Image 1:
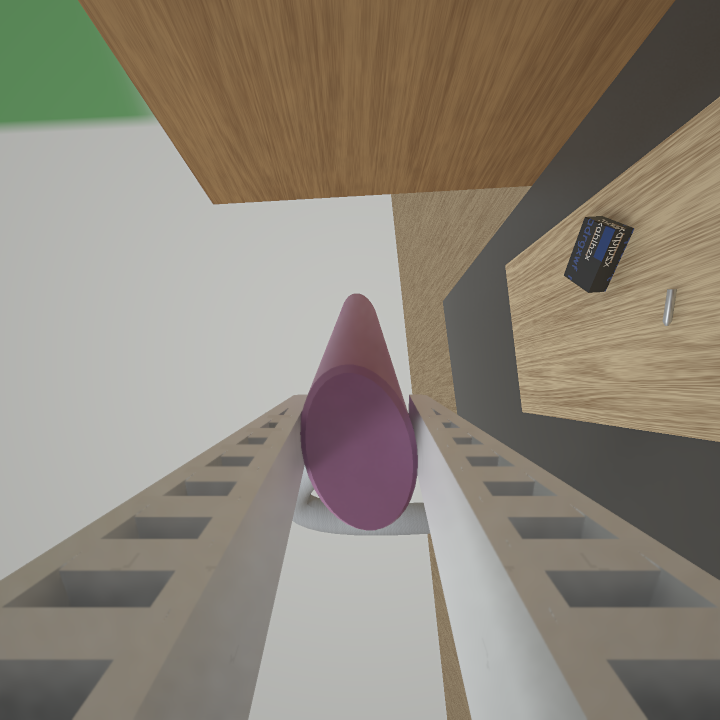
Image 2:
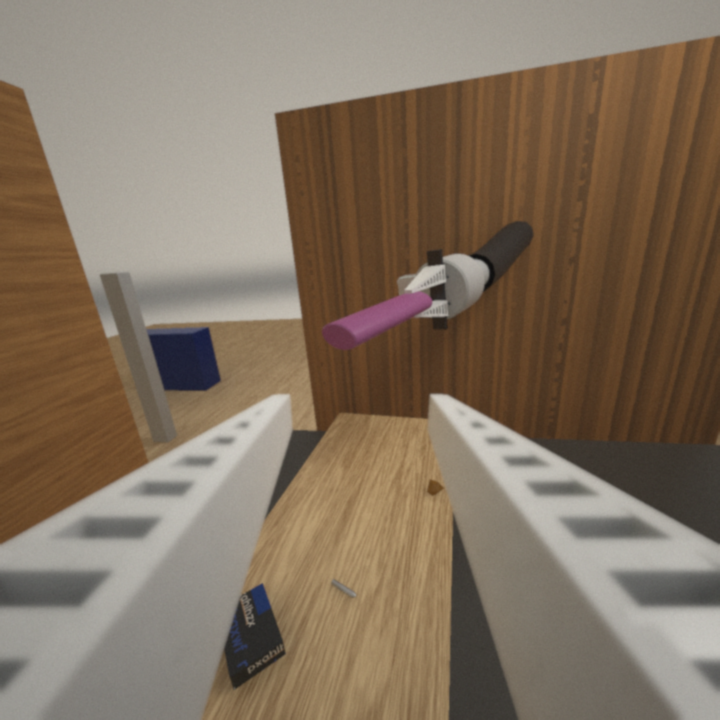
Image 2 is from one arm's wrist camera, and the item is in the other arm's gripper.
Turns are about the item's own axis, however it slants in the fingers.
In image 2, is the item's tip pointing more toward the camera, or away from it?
toward
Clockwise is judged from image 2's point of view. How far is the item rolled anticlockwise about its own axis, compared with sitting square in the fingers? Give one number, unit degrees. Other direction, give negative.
-9.9
